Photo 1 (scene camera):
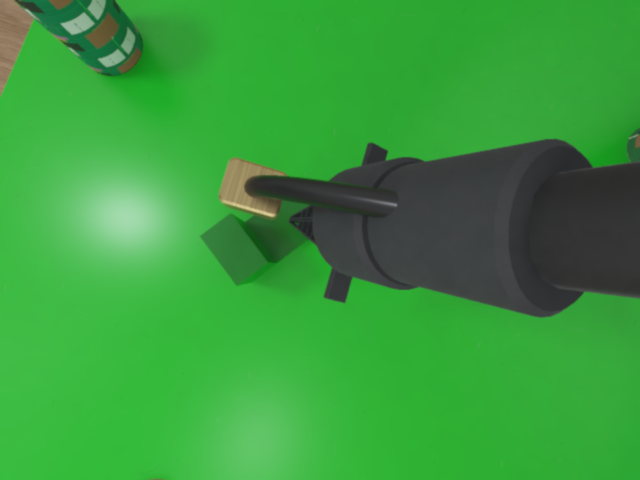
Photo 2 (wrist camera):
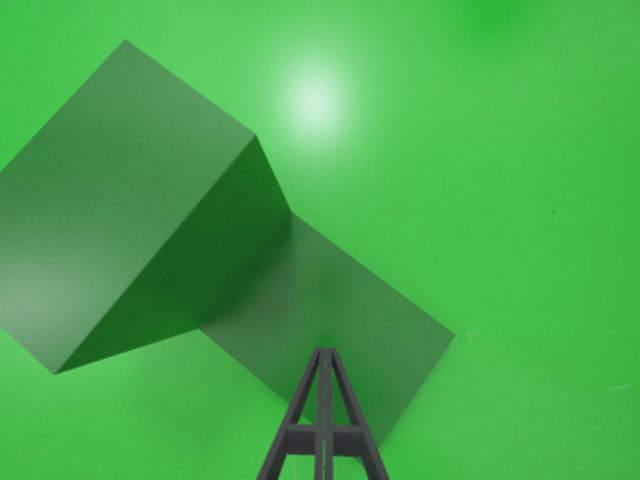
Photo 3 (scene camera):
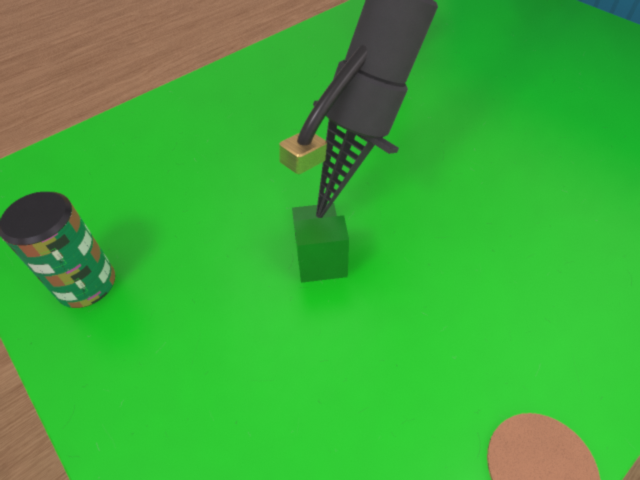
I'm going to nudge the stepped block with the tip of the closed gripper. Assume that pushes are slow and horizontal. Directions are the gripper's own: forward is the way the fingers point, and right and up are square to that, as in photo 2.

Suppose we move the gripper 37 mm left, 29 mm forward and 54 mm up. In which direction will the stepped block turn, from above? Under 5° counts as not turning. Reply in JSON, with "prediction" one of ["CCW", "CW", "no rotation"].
{"prediction": "CCW"}
